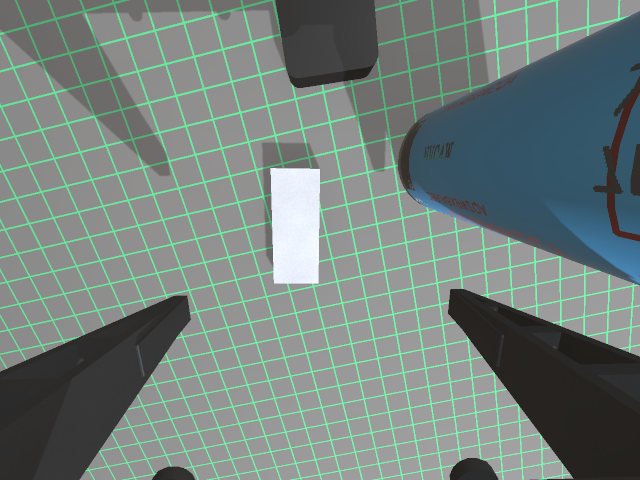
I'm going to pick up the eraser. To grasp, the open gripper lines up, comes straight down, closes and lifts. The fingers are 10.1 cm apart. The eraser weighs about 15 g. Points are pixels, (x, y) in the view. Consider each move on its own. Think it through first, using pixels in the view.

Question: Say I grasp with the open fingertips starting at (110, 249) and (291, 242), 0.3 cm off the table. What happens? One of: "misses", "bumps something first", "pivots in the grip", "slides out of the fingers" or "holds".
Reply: Way in: a finger hits the eraser at (291, 256).
Answer: bumps something first

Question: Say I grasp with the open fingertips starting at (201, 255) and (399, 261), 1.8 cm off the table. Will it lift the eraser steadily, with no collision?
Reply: Way in: clear.
Between the pads: nothing. They close 0.5 cm short of it.
Answer: No.
